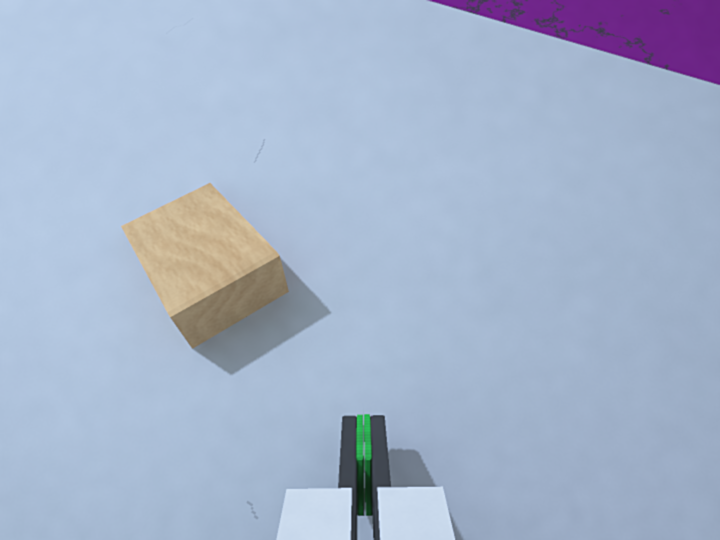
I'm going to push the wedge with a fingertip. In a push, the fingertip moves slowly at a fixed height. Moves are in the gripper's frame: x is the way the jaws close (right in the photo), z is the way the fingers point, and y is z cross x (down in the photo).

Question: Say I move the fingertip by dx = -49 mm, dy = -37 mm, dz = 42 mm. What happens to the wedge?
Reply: It slides along with almost no turn.

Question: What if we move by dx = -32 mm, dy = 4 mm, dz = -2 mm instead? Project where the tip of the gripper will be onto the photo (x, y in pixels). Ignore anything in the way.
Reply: [247, 458]

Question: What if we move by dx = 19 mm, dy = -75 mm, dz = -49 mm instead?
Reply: [489, 186]

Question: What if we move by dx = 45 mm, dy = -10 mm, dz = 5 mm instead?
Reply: [522, 396]

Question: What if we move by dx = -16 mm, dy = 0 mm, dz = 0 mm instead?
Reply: [308, 441]
